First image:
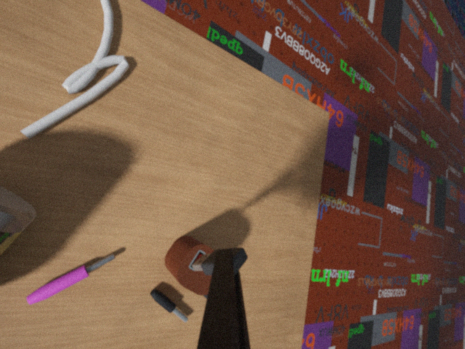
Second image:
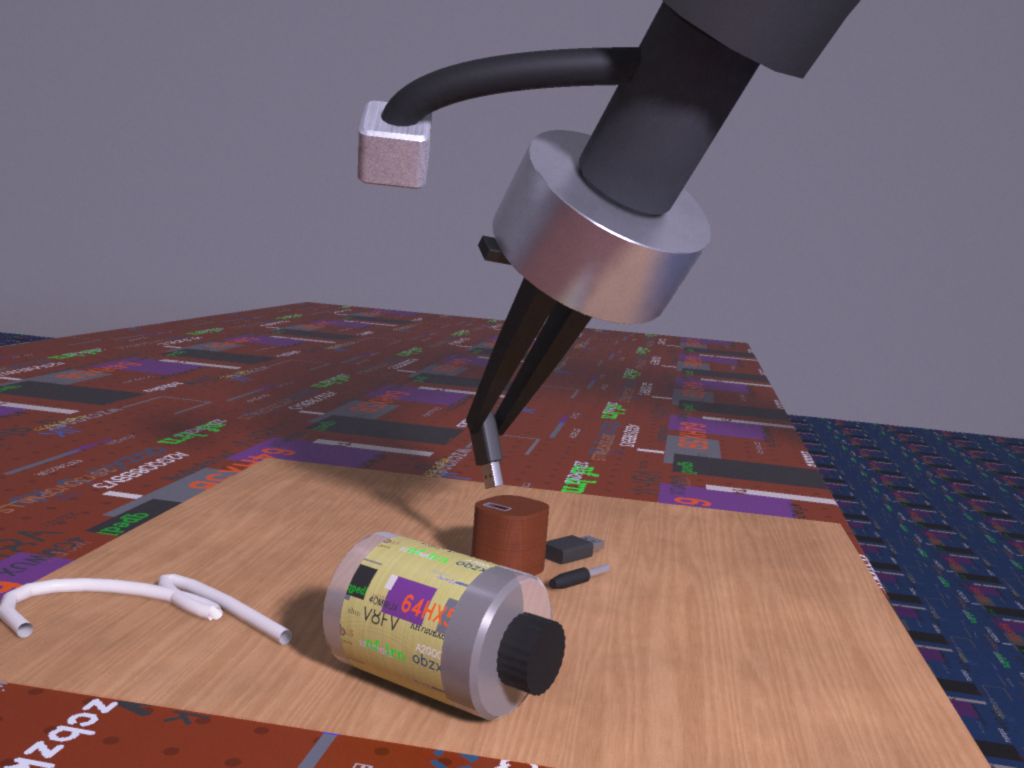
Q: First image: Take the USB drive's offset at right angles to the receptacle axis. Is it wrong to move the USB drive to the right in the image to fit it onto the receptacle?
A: No
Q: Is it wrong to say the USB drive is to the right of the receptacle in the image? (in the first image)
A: Yes
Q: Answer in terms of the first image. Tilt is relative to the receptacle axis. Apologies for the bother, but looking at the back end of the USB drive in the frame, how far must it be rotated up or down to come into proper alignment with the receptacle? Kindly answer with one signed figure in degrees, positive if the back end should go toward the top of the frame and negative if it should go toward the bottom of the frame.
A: -14°
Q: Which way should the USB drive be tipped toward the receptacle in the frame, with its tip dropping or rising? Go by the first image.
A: rising
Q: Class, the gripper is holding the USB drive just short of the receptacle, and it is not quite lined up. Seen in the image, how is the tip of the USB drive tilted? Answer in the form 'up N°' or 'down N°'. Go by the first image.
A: down 14°
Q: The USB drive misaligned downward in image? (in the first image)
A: No
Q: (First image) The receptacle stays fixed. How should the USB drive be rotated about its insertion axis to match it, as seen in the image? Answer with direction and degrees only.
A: counterclockwise 28 degrees
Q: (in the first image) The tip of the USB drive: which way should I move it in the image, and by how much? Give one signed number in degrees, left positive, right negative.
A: -17°
